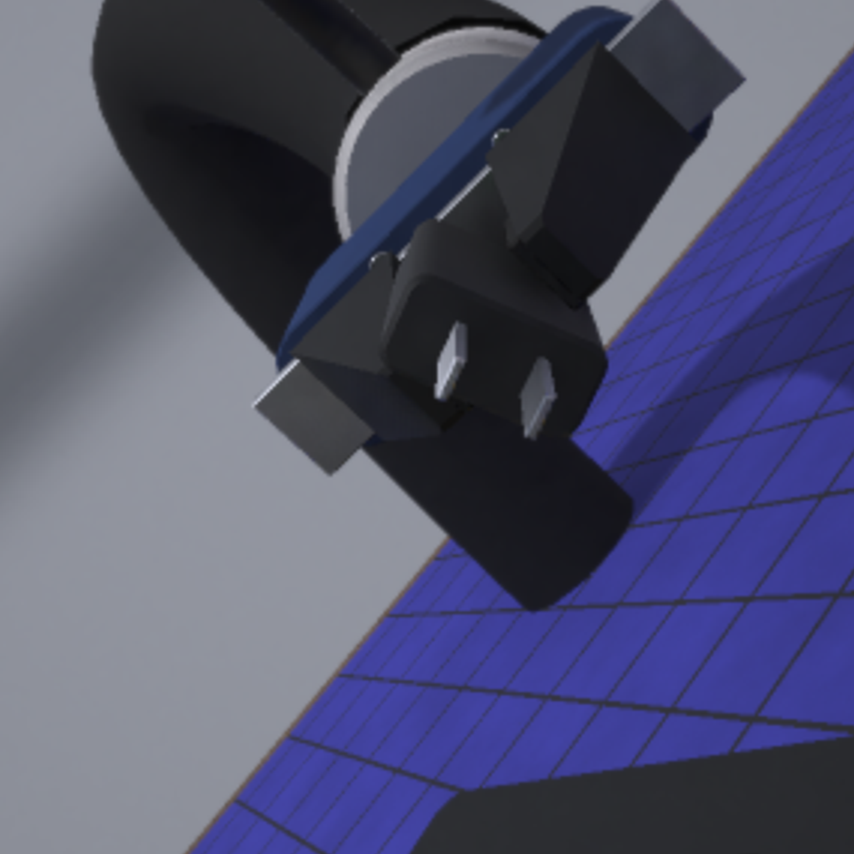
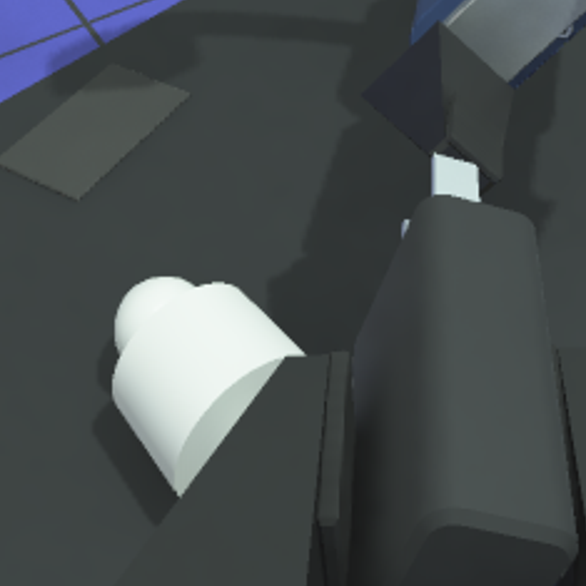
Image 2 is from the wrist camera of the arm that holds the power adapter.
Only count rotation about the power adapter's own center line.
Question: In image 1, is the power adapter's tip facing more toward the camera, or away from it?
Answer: Toward

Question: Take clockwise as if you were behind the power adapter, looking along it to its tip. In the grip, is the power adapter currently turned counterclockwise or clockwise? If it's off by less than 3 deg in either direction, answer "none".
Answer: Clockwise

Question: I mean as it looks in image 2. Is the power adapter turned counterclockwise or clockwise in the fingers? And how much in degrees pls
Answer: Clockwise, 21 deg

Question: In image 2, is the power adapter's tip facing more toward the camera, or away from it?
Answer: Away

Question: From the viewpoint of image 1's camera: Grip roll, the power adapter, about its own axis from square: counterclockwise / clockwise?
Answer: Counterclockwise
